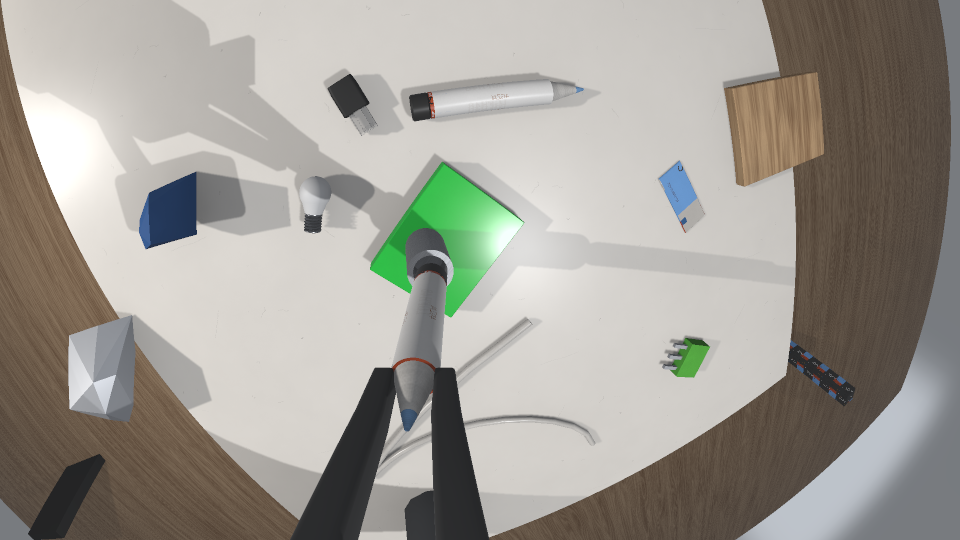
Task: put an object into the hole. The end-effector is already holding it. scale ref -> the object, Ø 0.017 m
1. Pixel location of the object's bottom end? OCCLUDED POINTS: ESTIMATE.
(431, 277)

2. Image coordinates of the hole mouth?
(430, 272)

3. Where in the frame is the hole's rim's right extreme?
(447, 268)

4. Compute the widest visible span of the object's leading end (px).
28

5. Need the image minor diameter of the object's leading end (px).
26

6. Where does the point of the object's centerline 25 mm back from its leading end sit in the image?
(427, 297)

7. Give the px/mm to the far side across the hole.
1.7

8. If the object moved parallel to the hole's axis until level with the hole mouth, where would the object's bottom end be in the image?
(430, 271)

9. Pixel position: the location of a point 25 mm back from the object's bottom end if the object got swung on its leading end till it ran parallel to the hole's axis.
(435, 297)

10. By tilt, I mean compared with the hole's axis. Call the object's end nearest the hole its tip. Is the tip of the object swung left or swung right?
It's swung right.

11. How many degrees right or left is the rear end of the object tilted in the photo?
8° left.

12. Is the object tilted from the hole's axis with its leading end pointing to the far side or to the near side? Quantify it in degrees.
2 deg to the far side

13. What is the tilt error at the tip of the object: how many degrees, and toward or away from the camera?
2° away from the camera

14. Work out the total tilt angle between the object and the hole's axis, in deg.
9
